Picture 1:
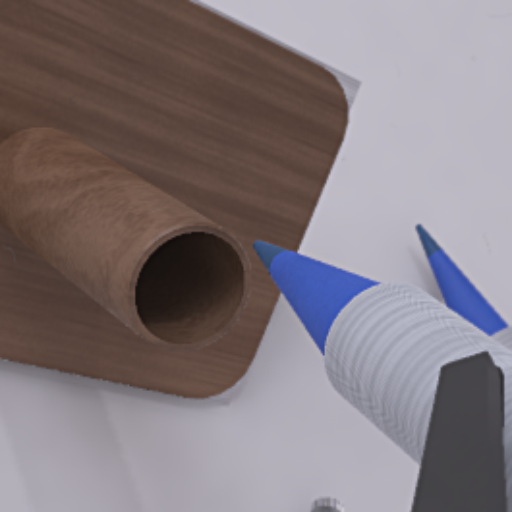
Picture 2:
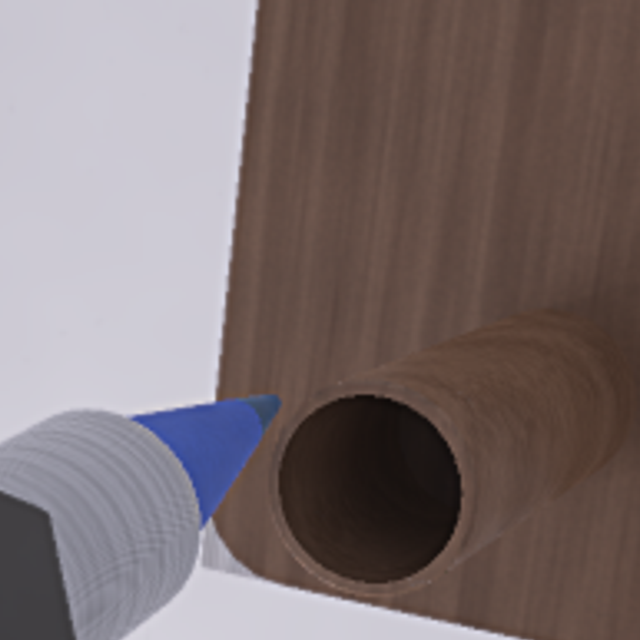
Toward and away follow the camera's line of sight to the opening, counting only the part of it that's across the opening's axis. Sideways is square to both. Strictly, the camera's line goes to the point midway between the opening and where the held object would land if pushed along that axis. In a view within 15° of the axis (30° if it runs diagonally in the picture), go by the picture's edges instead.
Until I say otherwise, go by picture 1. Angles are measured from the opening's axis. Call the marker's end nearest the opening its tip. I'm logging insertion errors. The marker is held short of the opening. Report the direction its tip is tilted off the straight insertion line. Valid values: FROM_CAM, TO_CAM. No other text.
FROM_CAM

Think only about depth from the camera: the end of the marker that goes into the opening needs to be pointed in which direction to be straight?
Toward the camera

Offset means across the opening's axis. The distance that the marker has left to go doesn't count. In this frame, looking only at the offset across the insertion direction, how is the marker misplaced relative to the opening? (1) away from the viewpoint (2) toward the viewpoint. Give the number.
1

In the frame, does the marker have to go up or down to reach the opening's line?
It has to go down in the frame.

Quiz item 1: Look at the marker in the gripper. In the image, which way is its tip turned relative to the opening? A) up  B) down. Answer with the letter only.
A

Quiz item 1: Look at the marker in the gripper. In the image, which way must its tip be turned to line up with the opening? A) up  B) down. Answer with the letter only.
B

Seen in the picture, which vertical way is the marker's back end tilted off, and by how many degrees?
Down, 4°
